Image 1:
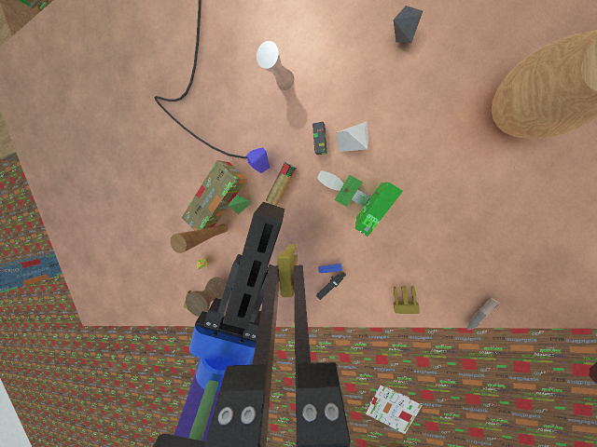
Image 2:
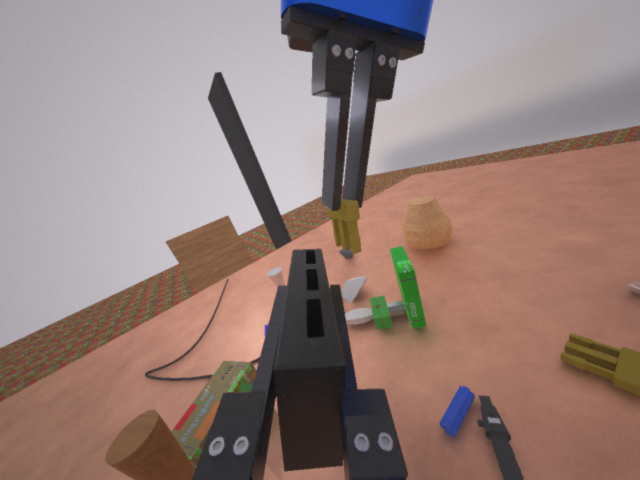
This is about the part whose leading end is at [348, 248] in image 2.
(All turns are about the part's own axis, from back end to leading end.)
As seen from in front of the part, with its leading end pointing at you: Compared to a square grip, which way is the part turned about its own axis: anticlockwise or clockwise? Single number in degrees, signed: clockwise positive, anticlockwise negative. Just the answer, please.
4
